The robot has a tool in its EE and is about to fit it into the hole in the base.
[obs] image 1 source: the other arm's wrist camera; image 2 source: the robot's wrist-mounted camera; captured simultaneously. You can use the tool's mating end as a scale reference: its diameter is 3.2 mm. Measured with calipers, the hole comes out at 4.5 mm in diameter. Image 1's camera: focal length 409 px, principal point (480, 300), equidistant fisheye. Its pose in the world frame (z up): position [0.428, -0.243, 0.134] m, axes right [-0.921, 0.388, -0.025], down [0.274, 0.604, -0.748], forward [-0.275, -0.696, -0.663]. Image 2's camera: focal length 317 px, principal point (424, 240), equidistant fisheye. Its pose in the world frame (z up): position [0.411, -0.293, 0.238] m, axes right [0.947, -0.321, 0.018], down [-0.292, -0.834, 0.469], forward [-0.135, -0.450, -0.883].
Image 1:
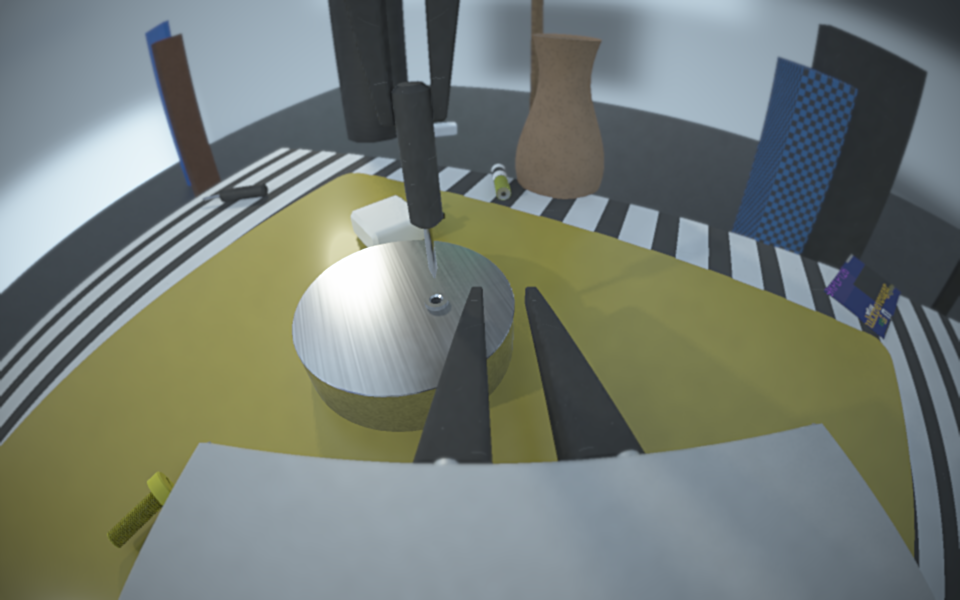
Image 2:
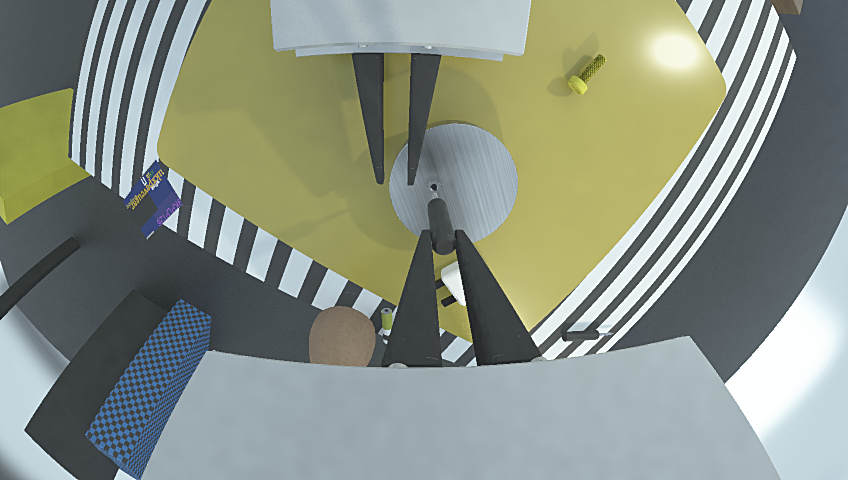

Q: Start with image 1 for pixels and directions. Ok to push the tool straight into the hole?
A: Yes. It's lined up and straight, so slide it straight in.
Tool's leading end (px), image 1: (434, 278)
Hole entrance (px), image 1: (436, 299)
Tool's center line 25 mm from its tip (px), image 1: (426, 222)
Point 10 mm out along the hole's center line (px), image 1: (433, 279)
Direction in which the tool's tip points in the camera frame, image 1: [0.04, 0.75, 0.66]
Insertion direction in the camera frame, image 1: [0.02, 0.75, 0.66]
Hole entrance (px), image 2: (434, 187)
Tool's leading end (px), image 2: (434, 192)
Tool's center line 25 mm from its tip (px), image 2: (436, 206)
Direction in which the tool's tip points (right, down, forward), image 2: [-0.04, -0.47, 0.88]
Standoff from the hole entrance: 10.8 mm
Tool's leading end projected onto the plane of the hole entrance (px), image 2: (433, 187)
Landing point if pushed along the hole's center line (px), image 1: (437, 299)

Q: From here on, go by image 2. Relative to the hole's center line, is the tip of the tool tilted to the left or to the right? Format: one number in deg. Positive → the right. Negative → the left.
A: -1

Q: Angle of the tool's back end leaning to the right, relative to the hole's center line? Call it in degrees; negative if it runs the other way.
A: 1
